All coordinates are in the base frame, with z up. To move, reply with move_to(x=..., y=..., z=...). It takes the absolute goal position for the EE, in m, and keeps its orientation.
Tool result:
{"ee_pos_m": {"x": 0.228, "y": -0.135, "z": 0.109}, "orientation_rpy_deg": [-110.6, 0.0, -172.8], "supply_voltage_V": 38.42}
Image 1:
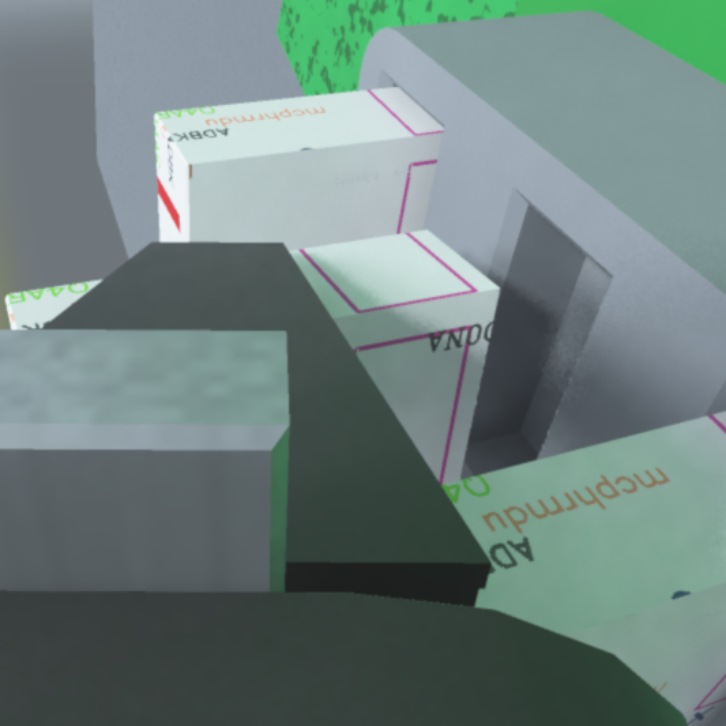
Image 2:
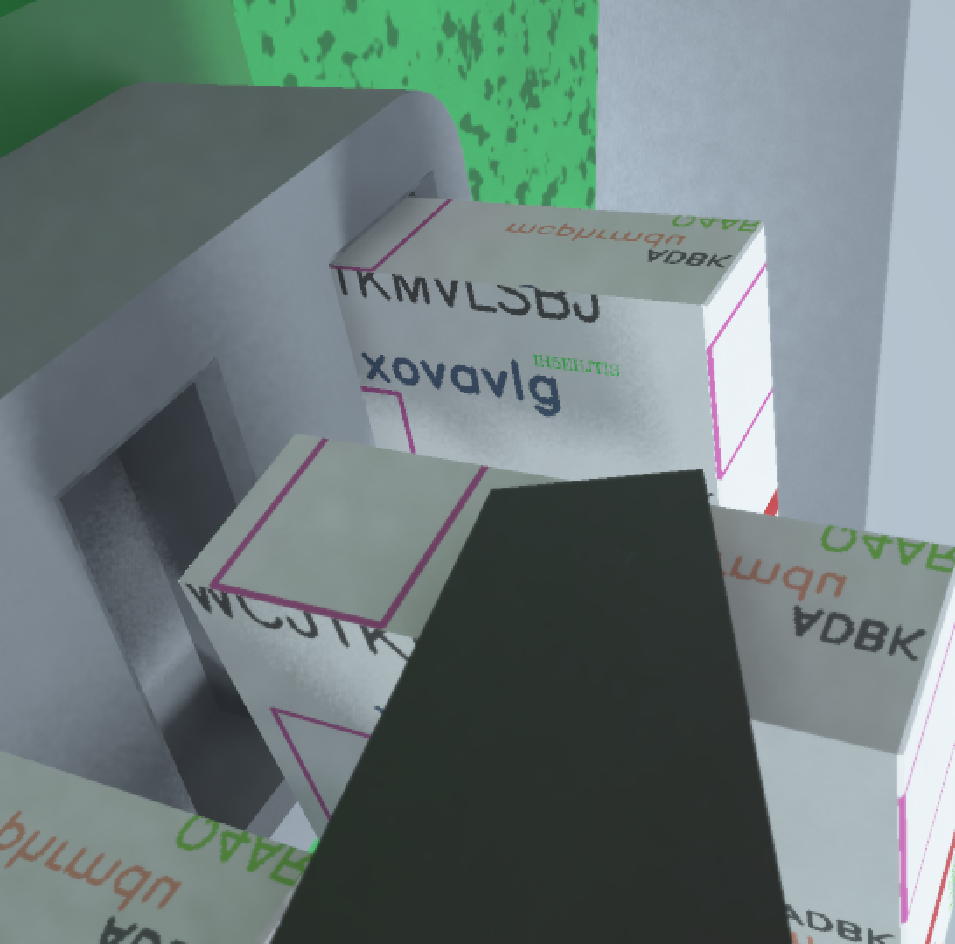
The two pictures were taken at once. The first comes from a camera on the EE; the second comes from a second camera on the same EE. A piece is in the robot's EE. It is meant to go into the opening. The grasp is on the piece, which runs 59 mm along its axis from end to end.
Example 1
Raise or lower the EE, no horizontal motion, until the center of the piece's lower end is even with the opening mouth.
move_to(x=0.228, y=-0.135, z=0.095)

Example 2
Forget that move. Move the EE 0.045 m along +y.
move_to(x=0.228, y=-0.090, z=0.109)
